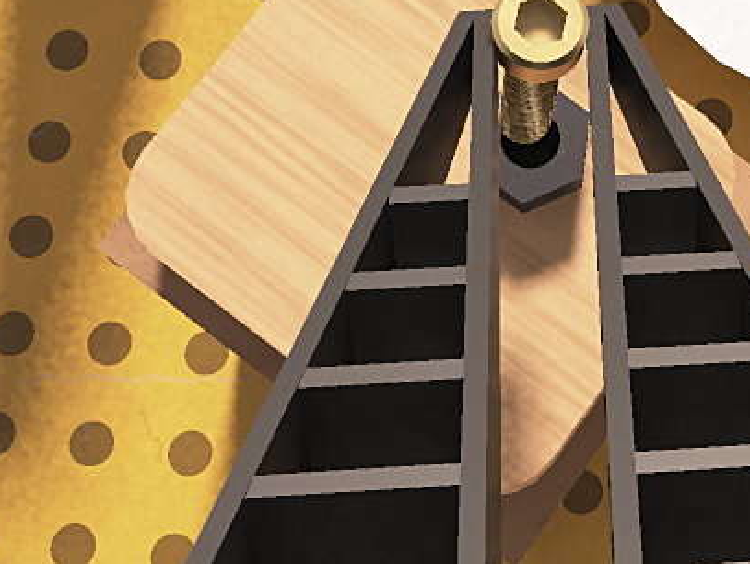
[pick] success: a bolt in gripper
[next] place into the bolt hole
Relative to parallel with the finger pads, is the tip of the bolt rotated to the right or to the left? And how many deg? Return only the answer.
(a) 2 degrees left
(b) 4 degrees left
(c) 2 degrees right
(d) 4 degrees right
b
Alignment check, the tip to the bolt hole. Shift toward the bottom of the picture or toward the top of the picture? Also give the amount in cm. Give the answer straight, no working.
0.03 cm up
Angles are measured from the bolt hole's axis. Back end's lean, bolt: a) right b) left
a
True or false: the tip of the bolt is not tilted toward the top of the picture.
True
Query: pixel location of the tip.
(524, 118)
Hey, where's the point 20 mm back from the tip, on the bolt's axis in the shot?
(534, 59)
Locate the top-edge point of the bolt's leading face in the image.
(525, 93)
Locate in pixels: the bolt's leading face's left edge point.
(498, 118)
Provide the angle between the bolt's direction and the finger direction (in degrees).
57
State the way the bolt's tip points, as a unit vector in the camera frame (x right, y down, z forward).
[-0.12, 0.37, 0.92]
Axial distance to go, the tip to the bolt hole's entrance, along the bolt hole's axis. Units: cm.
Can't tell exactly from nearly end-on: roughly 0.60 to 2.80 cm. A side view would help.
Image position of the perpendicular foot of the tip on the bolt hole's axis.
(529, 116)
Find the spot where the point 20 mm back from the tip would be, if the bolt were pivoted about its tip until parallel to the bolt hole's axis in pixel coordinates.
(522, 73)
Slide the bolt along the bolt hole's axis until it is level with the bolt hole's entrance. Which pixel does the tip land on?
(525, 141)
